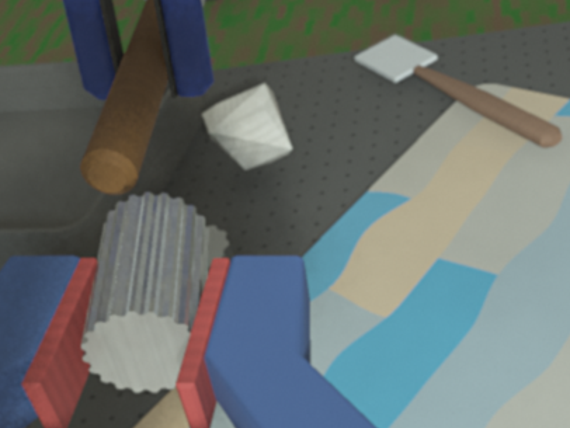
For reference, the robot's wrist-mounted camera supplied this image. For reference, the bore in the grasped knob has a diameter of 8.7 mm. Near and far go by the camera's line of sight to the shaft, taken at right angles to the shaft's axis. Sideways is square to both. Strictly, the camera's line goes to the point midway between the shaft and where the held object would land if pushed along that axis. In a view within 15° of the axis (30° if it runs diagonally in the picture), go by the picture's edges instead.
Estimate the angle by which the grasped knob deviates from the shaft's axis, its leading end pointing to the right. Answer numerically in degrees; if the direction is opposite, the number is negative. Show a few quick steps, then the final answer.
Leading end at (157, 233)
20 mm back along its center line: (146, 331)
If it were straight, that would be at (131, 332)
The difference has a component of 13.3 px to the right
At about 8.37 px/mm, that's 13.3 / 8.37 = 1.6 mm
Its rear end leans asin(1.6 / 20) = 5° that way, so its leading end points to the left
Answer: -5
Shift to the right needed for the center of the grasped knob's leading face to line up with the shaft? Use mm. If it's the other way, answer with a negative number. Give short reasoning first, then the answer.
Leading end at (157, 233), shaft at (107, 177)
Gap along the axis ≈ 13.7 mm
Pushed straight on, it lands at (172, 178)
Its miss has a component of 62.3 px to the right
Scale that way ≈ 6.99 px/mm
Offset = 62.3 / 6.99 = 8.9 mm
Answer: -8.9
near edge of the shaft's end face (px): (111, 163)
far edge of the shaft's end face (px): (103, 191)
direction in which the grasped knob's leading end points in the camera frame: [-0.16, -0.69, 0.70]
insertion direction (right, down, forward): [-0.08, -0.70, 0.71]
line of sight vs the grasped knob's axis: 38 deg
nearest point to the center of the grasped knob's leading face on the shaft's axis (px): (87, 233)
